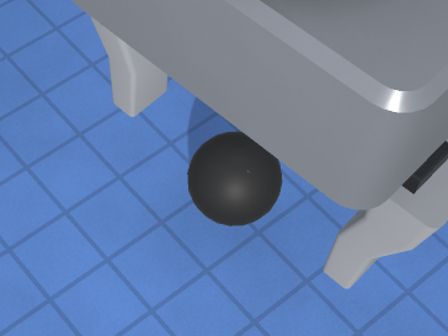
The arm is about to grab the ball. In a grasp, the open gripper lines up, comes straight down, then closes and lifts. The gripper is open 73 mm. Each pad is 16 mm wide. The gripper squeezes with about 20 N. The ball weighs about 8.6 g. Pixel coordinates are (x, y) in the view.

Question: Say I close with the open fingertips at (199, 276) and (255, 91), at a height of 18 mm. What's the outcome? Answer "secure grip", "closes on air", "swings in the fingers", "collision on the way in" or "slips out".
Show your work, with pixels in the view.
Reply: Way in: clear.
The fingers overlap it by 12 mm from their tips.
Width at the pads: 29 mm
Once gripped, the pads press on it about 10° from head-on.
Weight: about 8.6 g
Center of mass: (234, 178), 1 mm horizontally from the middle of where it's gripped
The pads can hold that.
Answer: secure grip
